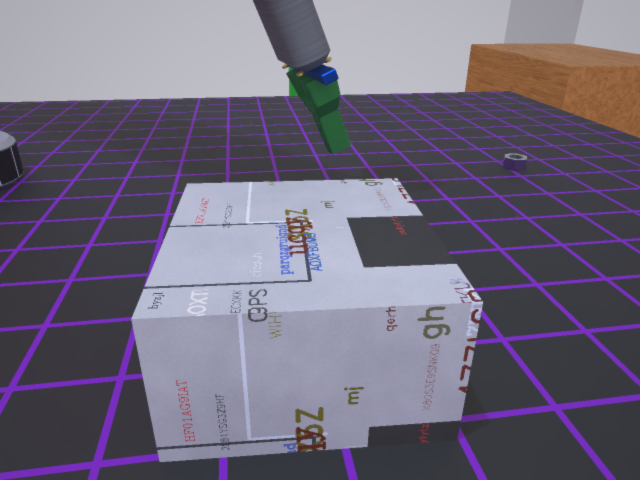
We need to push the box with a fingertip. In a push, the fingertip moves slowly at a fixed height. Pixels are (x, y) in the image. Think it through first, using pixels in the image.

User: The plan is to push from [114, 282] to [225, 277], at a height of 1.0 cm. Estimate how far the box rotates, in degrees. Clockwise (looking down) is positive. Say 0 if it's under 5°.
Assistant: Center of mass: [301, 292]
Looking along the push, its line passes 4.9 cm left of the center of mass.
Pushing on the left turns it clockwise.
Answer: 12
